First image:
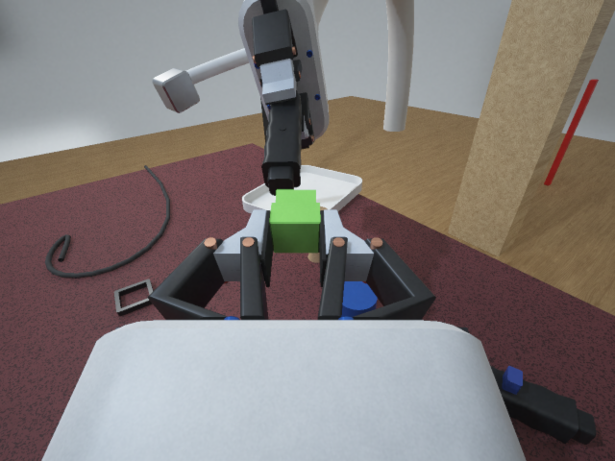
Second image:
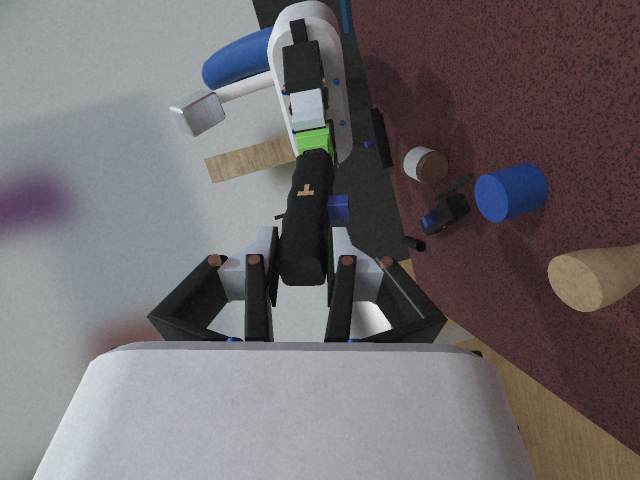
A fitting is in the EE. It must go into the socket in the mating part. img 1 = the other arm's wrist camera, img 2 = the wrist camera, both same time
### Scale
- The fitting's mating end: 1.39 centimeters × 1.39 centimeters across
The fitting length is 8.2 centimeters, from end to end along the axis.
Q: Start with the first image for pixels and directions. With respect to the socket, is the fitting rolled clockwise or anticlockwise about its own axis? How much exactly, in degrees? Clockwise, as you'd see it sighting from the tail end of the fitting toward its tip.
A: 1.5 degrees clockwise
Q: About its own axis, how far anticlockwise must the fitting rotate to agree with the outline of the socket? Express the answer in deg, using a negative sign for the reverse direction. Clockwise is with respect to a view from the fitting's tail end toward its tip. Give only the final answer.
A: 1.5
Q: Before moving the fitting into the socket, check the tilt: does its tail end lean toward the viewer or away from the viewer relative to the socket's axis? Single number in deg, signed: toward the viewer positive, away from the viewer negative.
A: 4.5
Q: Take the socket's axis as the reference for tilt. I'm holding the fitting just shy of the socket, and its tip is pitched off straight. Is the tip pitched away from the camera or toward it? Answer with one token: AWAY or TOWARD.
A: AWAY
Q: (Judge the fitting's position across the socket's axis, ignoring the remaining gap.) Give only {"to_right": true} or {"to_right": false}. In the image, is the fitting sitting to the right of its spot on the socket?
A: {"to_right": false}
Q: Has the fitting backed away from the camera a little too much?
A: Yes
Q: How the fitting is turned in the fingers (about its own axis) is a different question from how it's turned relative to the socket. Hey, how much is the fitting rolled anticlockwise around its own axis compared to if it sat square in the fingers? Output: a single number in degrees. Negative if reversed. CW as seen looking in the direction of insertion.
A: 10.0
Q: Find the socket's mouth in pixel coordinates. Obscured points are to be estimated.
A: (296, 203)
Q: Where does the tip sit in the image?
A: (280, 187)
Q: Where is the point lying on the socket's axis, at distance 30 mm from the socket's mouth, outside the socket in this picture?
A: (298, 167)
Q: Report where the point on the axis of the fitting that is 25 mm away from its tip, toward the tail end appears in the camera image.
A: (283, 157)
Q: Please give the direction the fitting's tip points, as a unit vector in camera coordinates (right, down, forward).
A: [0.00, 0.81, -0.59]
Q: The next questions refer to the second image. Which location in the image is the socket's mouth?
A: (315, 159)
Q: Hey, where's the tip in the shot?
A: (317, 160)
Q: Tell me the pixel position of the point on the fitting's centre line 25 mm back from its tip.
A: (313, 186)
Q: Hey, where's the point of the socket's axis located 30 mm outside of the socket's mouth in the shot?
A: (314, 188)
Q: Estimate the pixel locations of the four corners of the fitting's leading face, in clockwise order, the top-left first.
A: (304, 151), (326, 149), (329, 168), (308, 170)
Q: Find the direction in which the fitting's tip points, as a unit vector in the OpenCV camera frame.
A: [0.08, -0.75, 0.66]
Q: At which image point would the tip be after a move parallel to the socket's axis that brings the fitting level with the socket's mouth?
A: (317, 145)
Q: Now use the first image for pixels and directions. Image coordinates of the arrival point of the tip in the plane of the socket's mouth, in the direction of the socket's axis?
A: (279, 207)
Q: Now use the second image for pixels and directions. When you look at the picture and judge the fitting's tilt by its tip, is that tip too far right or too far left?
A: The tip is too far right.
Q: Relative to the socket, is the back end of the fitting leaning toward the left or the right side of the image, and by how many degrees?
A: Toward the left side, 4.4 degrees
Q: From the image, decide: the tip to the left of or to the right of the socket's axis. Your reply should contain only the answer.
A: right
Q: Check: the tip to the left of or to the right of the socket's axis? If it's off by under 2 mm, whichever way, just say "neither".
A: neither
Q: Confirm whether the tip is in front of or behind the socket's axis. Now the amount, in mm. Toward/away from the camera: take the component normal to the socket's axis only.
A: 9.8 mm in front
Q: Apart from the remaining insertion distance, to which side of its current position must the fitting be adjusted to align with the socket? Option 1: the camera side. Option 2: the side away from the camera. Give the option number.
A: 2
